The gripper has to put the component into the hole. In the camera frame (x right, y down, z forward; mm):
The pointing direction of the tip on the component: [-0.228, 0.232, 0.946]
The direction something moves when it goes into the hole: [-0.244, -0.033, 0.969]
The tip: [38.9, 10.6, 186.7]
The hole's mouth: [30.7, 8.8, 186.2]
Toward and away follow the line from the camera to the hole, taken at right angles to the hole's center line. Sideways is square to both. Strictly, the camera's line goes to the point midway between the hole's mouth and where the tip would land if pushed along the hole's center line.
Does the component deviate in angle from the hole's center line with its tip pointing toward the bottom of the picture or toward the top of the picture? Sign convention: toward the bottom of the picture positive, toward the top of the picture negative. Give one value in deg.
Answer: 15
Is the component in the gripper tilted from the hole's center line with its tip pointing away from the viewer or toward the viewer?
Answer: Away
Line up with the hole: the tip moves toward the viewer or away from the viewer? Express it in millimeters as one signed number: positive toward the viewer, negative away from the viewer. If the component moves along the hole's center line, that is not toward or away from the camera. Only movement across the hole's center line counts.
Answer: 8.3
